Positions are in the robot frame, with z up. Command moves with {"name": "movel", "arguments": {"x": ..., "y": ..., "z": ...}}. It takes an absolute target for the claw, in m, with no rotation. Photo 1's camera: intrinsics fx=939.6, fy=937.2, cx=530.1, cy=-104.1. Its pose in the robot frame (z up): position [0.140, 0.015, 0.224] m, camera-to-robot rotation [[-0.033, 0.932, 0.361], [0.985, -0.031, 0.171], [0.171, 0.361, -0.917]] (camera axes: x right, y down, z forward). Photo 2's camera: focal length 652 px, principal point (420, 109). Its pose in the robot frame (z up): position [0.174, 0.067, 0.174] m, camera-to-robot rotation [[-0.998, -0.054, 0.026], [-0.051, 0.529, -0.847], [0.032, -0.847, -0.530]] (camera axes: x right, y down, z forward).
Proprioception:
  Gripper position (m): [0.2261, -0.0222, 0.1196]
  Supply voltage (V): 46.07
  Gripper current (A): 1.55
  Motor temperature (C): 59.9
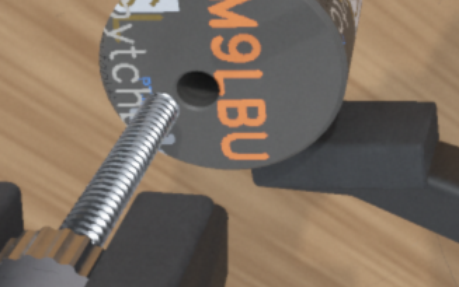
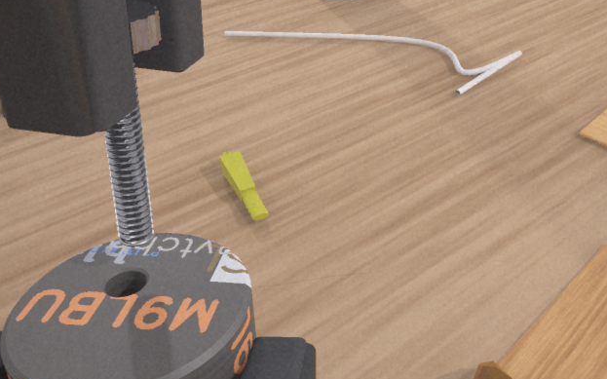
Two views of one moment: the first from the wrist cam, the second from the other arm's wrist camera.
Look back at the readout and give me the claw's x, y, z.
[0.2261, -0.0222, 0.1196]
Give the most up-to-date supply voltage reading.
46.07 V
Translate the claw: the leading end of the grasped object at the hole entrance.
{"name": "movel", "arguments": {"x": 0.2277, "y": -0.0179, "z": 0.1127}}
